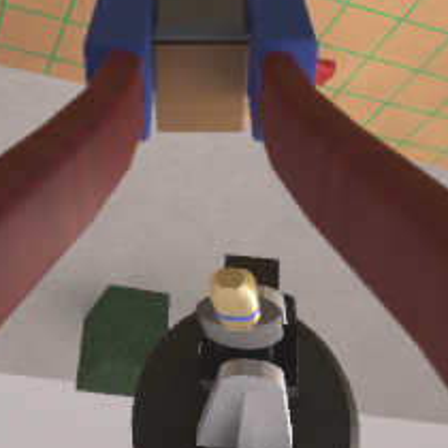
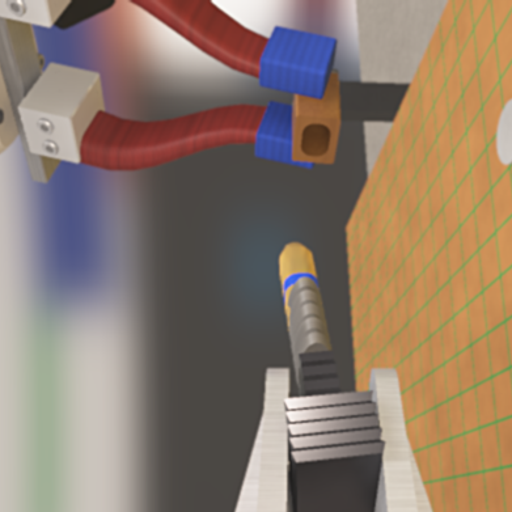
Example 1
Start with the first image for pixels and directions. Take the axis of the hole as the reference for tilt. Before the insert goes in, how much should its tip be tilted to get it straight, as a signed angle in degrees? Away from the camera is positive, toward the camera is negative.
+7°
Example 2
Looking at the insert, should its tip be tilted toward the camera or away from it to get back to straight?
away
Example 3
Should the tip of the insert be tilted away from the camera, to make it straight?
Yes
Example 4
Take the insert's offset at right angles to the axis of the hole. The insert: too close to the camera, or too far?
Too close
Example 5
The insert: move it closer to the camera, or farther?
Farther
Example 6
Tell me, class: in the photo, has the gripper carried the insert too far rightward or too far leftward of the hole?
It has carried it too far rightward.
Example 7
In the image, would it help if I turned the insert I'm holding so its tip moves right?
Yes
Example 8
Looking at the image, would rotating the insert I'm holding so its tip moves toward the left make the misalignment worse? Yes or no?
Yes
